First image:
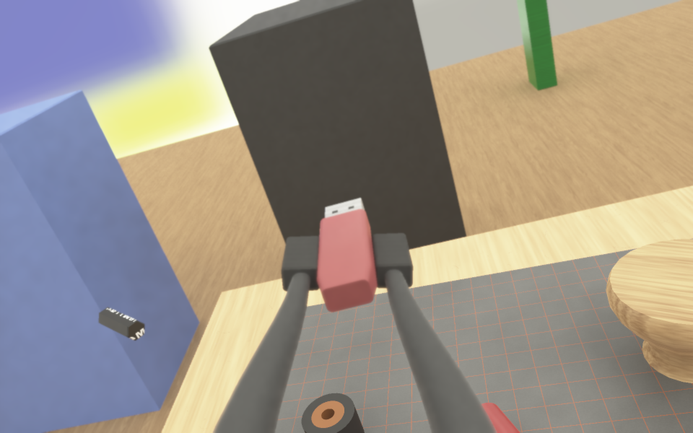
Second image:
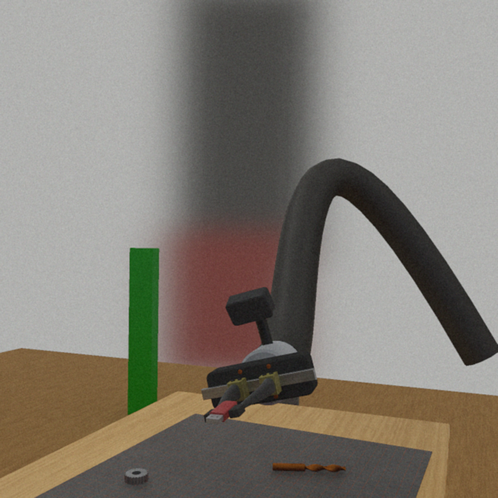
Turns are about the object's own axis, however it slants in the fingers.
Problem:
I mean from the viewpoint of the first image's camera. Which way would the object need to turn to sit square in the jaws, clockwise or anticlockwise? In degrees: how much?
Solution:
Clockwise, 14°
